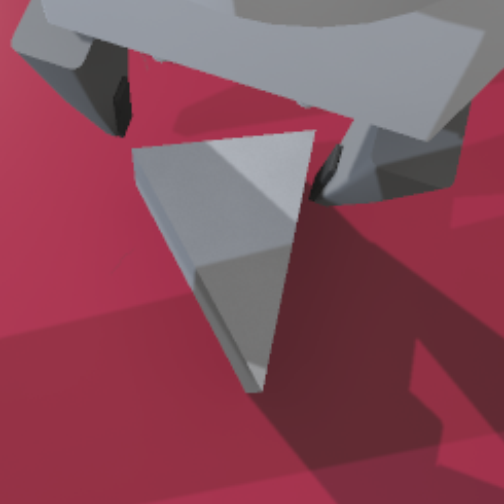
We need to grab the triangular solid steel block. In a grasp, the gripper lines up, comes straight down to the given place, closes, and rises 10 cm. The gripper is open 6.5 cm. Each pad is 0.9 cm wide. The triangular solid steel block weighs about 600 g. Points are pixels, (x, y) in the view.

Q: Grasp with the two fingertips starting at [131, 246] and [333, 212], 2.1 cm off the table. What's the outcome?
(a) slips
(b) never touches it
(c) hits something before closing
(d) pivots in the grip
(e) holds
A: e
